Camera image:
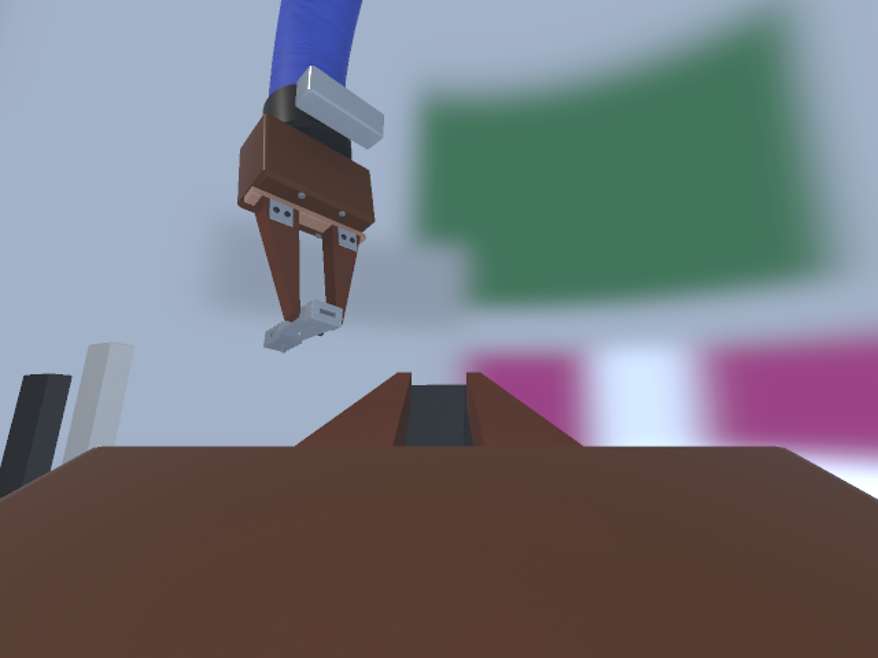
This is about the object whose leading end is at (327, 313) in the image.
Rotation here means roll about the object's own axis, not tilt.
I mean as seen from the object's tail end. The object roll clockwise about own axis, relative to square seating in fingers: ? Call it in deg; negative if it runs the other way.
-4
